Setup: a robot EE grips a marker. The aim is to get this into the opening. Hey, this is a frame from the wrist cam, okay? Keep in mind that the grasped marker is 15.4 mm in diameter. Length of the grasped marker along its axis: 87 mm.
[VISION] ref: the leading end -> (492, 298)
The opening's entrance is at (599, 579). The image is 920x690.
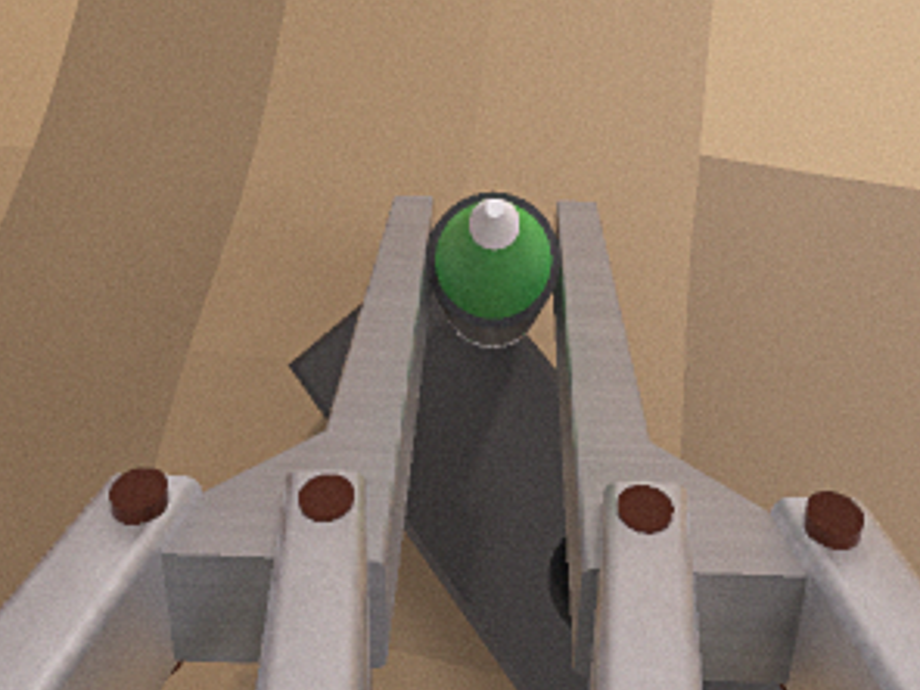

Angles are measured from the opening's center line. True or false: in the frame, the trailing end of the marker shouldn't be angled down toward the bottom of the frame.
True

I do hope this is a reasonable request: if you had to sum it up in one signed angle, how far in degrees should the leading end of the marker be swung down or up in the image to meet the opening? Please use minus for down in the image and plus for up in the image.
-4°

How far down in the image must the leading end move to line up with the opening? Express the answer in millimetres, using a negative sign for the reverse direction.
40.9

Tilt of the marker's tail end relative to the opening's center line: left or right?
right

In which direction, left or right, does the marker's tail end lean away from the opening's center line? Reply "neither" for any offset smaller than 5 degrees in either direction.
right
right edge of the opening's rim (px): (652, 580)
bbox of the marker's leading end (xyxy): [450, 255, 533, 341]
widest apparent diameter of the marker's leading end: 86 px
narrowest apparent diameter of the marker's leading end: 83 px
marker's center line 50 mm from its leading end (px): (493, 260)

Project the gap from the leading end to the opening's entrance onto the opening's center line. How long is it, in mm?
Can't tell exactly from nearly end-on: probably 3 to 23 mm. A look from the side would settle it.
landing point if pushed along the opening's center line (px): (499, 309)
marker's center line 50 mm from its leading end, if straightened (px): (446, 227)
